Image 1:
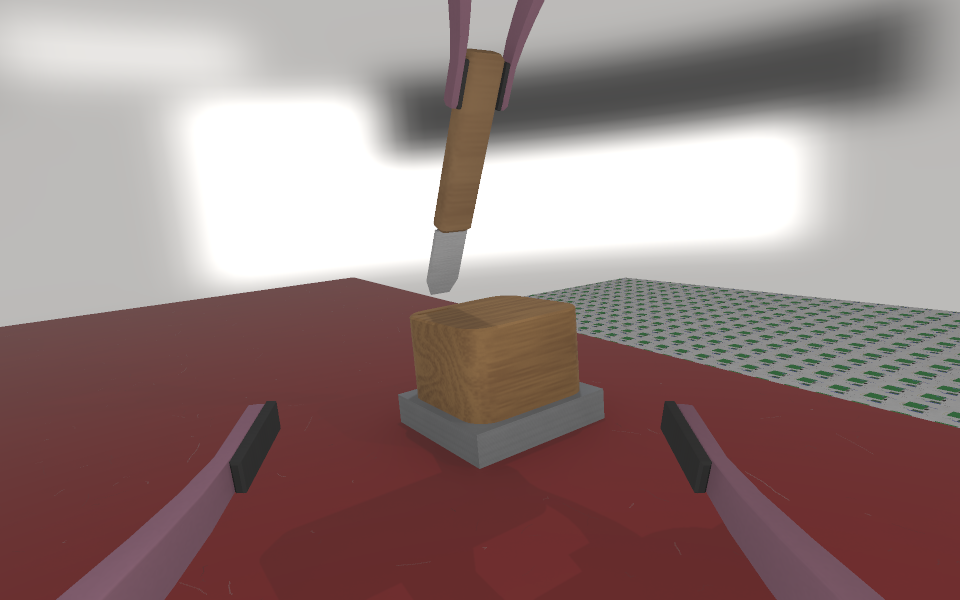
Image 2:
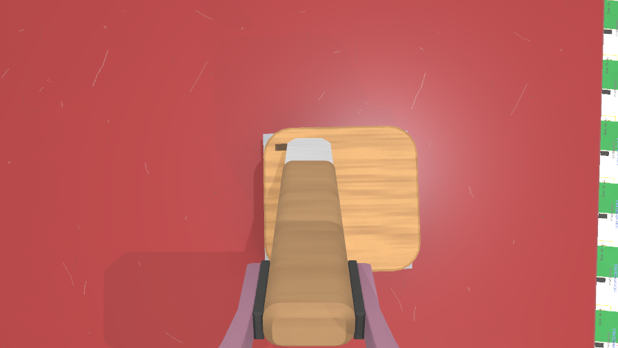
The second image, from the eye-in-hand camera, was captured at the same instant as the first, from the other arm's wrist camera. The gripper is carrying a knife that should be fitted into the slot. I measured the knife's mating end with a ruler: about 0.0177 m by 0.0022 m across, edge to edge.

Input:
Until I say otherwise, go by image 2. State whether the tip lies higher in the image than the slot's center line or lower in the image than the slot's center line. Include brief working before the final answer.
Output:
Tip at x=308, y=139, slot at x=296, y=146
Gap along the axis ≈ 8.7 mm
Pushed straight in, it lands at x=309, y=142
Its miss has a component of 4.8 px toward the top of the picture
Scale that way ≈ 2.23 px/mm
Offset = 4.8 / 2.23 = 2.2 mm
Final answer: higher
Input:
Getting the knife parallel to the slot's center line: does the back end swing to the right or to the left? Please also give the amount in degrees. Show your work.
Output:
Tip at x=308, y=139
50 mm back along its center line: x=308, y=187
If it were straight, that would be at x=307, y=116
The difference has a component of 1.5 px to the right
At about 3.07 px/mm, that's 1.5 / 3.07 = 0.5 mm
Its back end leans asin(0.5 / 50) = 1° that way, so its tip points to the left
Final answer: left, 1°
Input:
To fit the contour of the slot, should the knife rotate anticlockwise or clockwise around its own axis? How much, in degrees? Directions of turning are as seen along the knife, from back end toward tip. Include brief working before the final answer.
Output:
Across its tip, its midline runs from x=296, y=139 to x=321, y=139
Matched to the slot, that would run from x=296, y=139 to x=321, y=138
So it's rolled about 1° clockwise
Final answer: anticlockwise, 1°
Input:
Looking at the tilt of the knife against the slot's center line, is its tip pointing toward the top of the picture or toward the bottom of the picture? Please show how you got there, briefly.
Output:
Tip at x=308, y=139
50 mm back along its center line: x=308, y=187
If it were straight, that would be at x=307, y=116
The difference has a component of 69.4 px toward the bottom of the picture
At about 3.05 px/mm, that's 69.4 / 3.05 = 22.8 mm
Its back end leans asin(22.8 / 50) = 27° that way, so its tip points toward the top of the picture
Final answer: up
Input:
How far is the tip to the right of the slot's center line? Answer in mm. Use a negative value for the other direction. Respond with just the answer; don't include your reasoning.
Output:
5.8
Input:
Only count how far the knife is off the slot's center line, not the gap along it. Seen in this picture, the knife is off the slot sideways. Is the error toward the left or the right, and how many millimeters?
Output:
Toward the right, 5.8 mm
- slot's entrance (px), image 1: x=433, y=311
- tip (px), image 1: x=439, y=292
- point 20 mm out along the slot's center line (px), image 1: x=430, y=273
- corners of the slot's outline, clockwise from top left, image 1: x=416, y=314, x=447, y=308, x=450, y=308, x=419, y=315
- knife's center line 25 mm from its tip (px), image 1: x=447, y=250
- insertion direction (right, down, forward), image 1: [0.08, 0.98, 0.17]
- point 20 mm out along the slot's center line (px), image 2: x=294, y=140
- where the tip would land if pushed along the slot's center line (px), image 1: x=441, y=309
